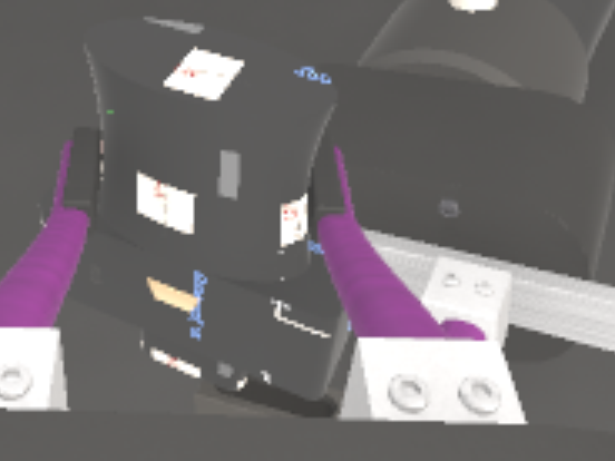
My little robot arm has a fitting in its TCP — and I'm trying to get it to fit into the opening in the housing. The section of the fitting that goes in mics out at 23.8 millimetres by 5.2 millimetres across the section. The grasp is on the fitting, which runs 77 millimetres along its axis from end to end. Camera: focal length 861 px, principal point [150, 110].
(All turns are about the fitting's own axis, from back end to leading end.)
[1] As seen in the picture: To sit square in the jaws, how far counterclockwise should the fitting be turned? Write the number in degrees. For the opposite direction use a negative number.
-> 25.5
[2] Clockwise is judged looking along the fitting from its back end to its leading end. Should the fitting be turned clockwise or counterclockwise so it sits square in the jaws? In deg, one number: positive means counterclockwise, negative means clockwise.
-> 25.5
